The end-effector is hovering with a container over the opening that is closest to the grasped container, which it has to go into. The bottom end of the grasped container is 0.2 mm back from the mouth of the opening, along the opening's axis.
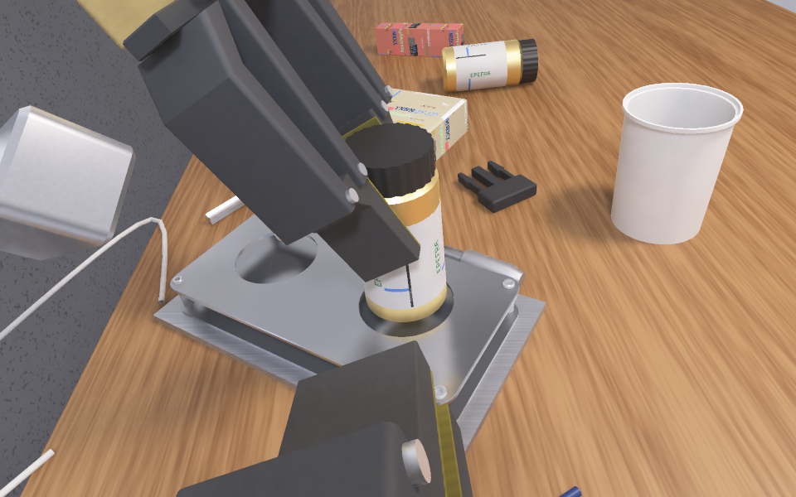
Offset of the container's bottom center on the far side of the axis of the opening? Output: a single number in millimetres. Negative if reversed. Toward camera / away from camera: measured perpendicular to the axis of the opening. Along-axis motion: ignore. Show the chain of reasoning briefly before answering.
Bottom at [406, 295], opening at [406, 300]
Gap along the axis ≈ 0.2 mm
Pushed straight in, it lands at [406, 296]
Its miss has a component of 4.7 px away from the camera
Scale that way ≈ 1.58 px/mm
Offset = 4.7 / 1.58 = 3.0 mm
Final answer: +3.0
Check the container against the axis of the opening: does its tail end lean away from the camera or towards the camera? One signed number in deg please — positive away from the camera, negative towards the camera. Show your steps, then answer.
If it were straight, the container would be seen about 47° from end-on
It's seen about 47° from end-on
Its tail end leans 47 - 47 = 0°
Final answer: 0
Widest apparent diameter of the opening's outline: 96 px
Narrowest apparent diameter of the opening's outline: 67 px
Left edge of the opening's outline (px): [358, 307]
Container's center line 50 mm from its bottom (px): [393, 201]
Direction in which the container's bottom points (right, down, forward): [0.11, 0.78, 0.62]
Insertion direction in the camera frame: [0.11, 0.78, 0.62]
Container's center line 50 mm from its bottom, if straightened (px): [393, 201]
